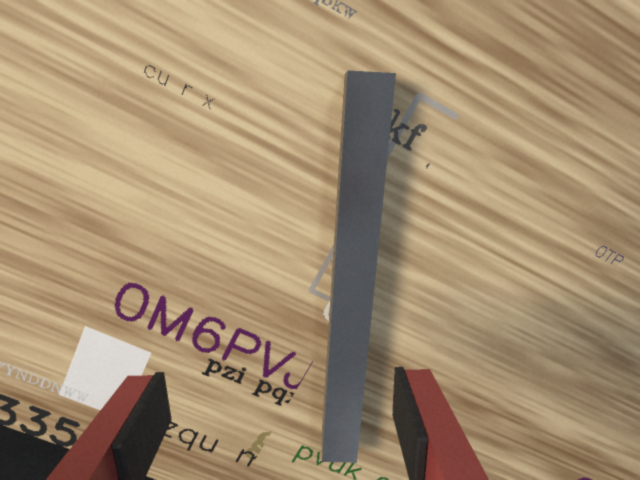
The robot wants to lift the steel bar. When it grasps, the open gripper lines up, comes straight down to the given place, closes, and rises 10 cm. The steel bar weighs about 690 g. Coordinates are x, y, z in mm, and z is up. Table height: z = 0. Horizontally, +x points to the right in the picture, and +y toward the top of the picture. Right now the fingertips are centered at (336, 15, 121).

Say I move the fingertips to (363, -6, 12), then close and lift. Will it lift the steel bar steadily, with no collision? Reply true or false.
true
